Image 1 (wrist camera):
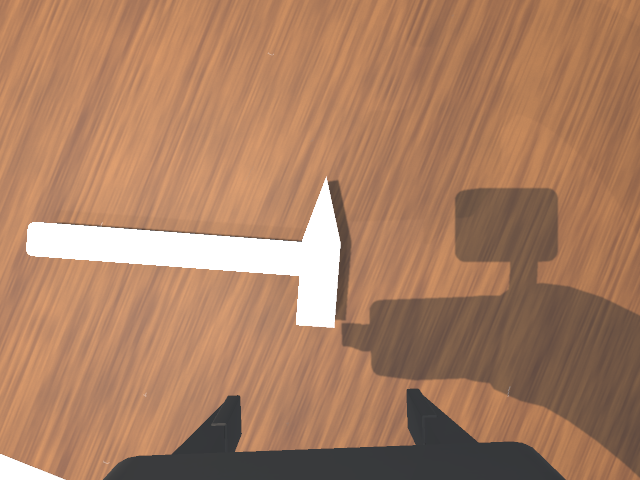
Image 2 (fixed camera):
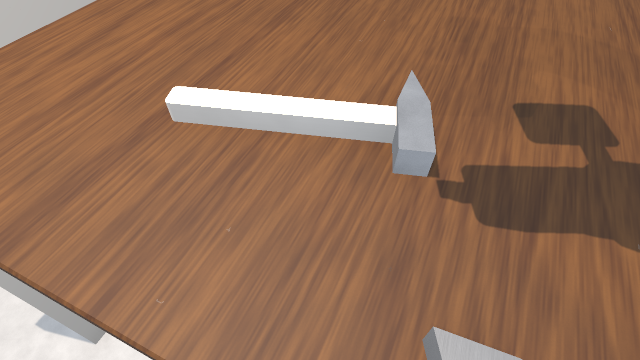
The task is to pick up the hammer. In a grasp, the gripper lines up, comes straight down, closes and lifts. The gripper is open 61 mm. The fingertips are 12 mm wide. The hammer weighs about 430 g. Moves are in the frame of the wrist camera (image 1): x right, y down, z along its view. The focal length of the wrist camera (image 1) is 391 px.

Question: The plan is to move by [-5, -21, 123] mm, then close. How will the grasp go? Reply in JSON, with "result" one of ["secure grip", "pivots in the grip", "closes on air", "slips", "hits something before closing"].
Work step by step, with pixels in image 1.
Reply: Open fingertips: [270, 304] and [359, 300]
Their height above the table: 13 mm
Way in: clear.
The fingers overlap it by 12 mm from their tips.
Width at the pads: 26 mm
Once gripped, the pads press on it about 5° from head-on.
Weight: about 430 g
Center of mass: [302, 263], 28 mm horizontally from the middle of where it's gripped
The pads can hold that.
Answer: {"result": "secure grip"}

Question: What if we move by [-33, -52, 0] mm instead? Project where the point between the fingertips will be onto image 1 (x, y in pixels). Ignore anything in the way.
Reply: [235, 270]

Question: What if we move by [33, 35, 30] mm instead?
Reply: [397, 460]

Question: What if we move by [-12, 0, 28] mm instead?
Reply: [296, 383]

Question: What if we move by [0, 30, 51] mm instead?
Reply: [323, 427]

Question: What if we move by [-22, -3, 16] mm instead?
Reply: [268, 387]

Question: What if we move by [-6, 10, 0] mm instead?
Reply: [309, 437]

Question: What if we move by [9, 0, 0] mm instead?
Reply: [349, 411]
